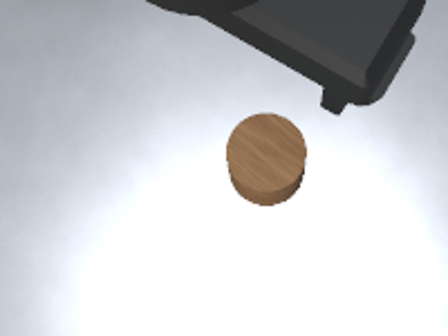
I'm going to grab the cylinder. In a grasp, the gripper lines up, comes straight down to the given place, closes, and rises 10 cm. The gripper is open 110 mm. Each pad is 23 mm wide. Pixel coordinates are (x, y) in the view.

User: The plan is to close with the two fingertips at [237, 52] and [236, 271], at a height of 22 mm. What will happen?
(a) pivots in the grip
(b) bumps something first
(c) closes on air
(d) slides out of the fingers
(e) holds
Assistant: e
